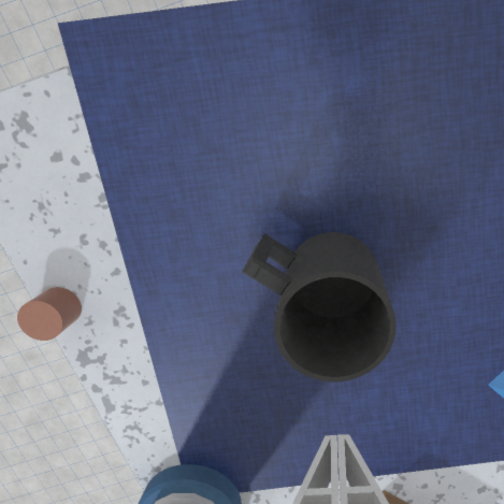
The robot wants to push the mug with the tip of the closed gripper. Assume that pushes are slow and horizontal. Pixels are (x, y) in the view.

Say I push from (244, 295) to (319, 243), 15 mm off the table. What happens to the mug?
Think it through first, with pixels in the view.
In the view, it goes mostly right.
The center of mass is at (326, 291). Projected to the push's height, it's at (326, 279).
The push's line passes above the center of mass.
Pushing right, above the center of mass, turns it clockwise.
Answer: It slides, and turns clockwise by about 35° (seen from above).
